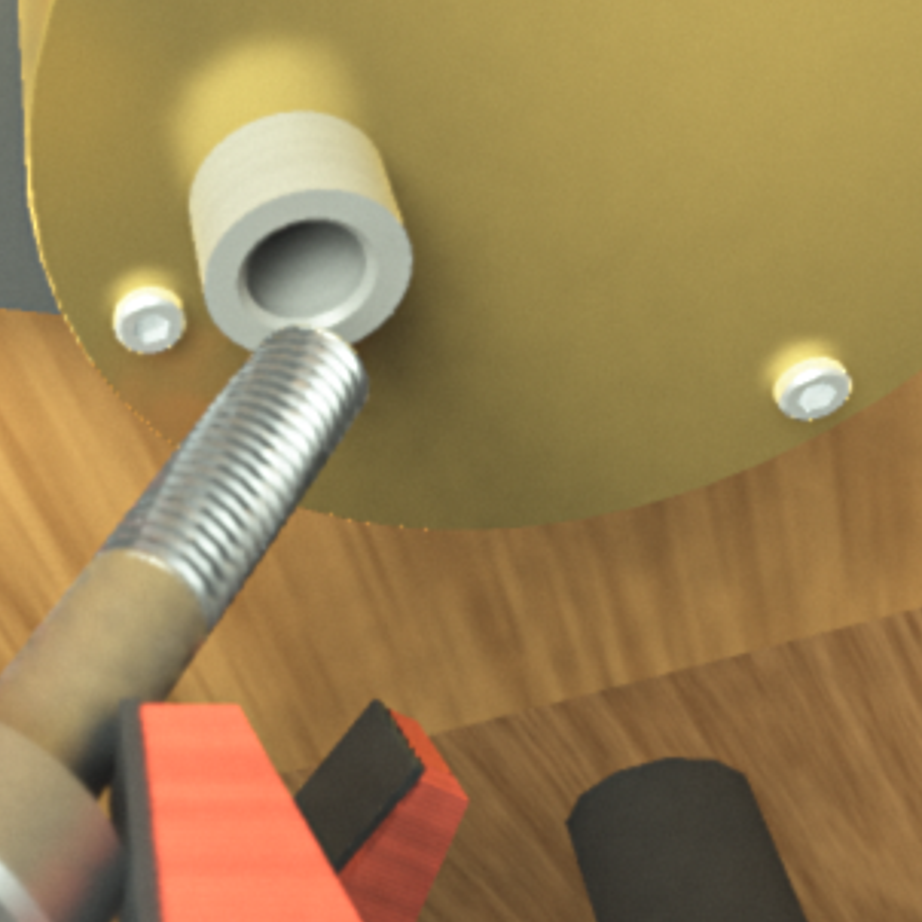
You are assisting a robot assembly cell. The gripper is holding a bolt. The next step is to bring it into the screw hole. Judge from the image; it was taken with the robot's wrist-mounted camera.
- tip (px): x=311, y=374
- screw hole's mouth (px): x=306, y=276
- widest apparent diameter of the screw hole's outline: 123 px
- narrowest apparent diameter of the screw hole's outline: 95 px
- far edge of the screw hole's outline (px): x=318, y=322
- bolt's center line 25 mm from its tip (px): x=181, y=554
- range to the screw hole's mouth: 14.3 cm
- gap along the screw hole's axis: 11.5 mm
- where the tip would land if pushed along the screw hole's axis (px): x=291, y=290
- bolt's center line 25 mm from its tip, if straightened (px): x=366, y=600
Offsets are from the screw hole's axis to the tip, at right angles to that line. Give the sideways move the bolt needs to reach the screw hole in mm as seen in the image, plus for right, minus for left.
+1.5 mm
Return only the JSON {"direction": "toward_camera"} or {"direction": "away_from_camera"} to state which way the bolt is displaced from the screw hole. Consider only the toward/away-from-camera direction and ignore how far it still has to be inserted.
{"direction": "away_from_camera"}
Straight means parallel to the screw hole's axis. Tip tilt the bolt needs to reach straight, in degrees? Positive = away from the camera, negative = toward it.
-14°
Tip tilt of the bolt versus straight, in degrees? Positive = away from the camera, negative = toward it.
+14°
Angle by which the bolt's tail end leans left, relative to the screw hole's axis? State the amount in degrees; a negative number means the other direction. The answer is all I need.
28
